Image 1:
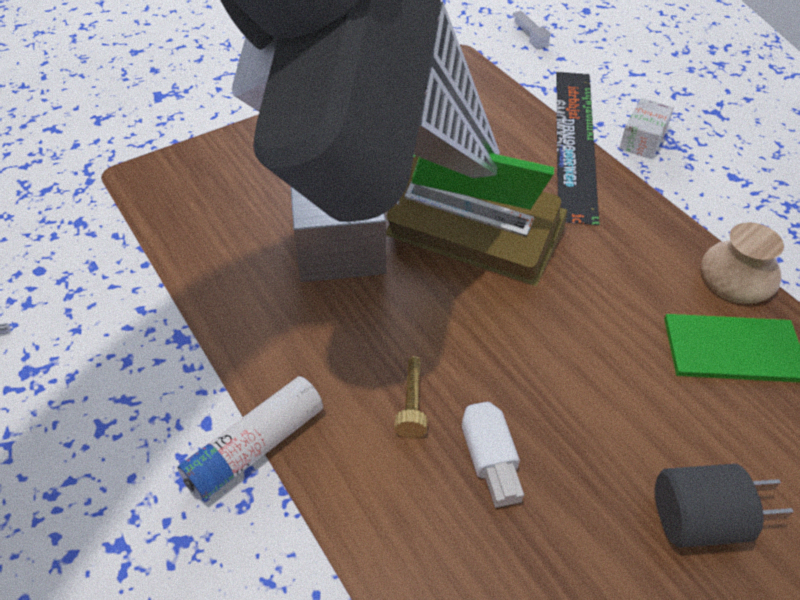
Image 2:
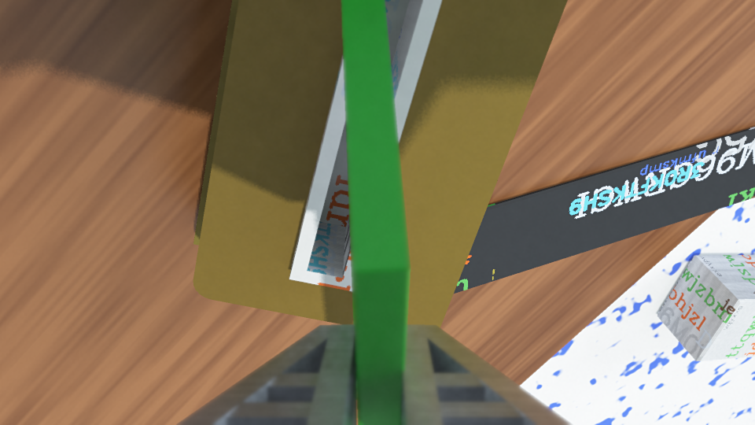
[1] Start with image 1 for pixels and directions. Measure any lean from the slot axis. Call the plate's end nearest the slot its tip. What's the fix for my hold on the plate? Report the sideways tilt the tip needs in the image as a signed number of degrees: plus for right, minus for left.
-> 17°
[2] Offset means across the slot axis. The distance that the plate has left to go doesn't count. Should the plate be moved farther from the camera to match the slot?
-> Yes
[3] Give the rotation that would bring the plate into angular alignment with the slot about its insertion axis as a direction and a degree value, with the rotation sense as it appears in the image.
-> clockwise 14 deg
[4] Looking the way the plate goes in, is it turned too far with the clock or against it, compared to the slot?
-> Against it
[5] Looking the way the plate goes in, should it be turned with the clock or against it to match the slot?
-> With it
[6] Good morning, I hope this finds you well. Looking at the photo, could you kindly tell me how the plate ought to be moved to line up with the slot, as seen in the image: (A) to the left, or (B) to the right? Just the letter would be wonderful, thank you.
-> A
